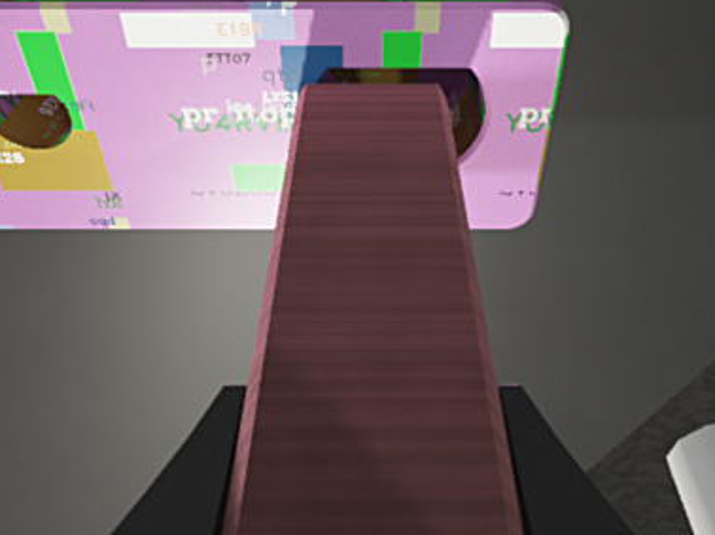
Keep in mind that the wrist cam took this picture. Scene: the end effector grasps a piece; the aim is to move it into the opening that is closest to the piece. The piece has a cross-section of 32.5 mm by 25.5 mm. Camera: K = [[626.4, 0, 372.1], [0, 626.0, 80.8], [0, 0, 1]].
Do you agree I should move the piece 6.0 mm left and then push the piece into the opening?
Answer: No. That move goes the wrong way. Shift the piece 6.0 mm right. Then guide it straight in.
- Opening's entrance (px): (399, 116)
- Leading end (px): (371, 120)
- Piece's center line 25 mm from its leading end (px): (371, 205)
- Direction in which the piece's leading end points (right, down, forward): [0.00, -0.55, 0.83]
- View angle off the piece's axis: 37.0°
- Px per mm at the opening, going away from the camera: 3.8
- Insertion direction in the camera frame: [0.00, -0.55, 0.84]
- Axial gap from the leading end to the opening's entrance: 1.5 mm
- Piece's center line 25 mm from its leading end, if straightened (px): (371, 204)
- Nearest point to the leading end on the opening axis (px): (399, 120)
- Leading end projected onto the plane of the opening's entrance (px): (371, 116)
